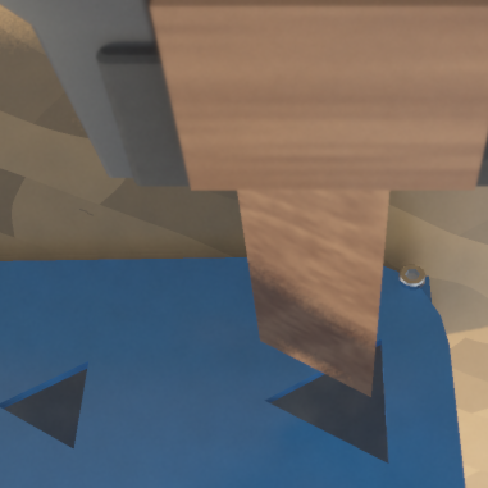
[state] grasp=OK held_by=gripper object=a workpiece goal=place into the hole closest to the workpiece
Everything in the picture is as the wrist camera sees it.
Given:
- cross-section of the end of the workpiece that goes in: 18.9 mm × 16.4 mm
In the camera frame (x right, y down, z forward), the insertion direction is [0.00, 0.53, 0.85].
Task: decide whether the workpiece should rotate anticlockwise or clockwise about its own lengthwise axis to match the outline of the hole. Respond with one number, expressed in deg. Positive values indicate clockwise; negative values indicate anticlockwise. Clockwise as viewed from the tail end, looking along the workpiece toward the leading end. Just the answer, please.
-1
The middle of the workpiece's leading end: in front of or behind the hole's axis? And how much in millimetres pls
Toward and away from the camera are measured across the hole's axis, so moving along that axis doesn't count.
1.6 mm behind
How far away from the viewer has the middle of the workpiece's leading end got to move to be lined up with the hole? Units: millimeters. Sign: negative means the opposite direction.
-1.6
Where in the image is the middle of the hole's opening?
(345,399)
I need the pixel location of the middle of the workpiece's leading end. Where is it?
(333,340)
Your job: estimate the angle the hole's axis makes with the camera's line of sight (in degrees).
27
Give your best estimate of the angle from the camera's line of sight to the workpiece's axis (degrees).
31
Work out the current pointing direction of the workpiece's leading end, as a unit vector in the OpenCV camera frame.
[0.00, 0.53, 0.85]
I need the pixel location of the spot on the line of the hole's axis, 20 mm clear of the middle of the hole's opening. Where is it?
(346,336)
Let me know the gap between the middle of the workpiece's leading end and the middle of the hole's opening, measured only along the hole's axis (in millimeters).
16.2
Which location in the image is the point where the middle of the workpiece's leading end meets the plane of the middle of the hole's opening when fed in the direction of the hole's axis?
(333,390)
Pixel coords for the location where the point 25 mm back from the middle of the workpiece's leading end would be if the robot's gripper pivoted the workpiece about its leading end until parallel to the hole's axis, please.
(333,236)
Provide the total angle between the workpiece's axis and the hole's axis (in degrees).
0
